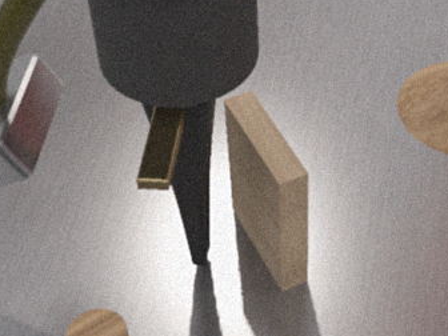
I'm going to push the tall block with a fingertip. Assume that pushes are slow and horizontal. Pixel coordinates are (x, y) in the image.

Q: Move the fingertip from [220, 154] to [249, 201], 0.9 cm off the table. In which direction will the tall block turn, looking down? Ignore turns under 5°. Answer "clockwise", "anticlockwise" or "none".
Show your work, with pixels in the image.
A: In the image, it goes mostly down.
The center of mass is at [267, 192]. Projected to the push's height, it's at [268, 231].
The push's line passes through the center of mass.
Pushing down, through the center of mass, slides it with almost no turn.
Answer: none
